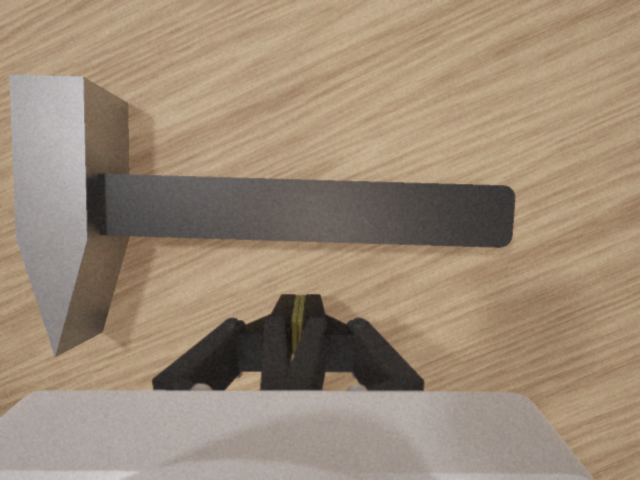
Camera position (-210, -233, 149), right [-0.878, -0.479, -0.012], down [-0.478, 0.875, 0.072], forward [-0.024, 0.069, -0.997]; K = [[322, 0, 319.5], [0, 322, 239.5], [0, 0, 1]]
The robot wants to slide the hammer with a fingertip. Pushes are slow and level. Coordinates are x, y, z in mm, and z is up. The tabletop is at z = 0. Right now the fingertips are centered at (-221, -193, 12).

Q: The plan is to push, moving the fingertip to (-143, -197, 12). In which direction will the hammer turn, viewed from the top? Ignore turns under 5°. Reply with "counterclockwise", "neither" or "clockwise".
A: counterclockwise

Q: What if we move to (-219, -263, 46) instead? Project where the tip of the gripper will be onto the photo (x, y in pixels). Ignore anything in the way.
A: (396, 145)

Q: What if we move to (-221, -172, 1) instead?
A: (282, 340)
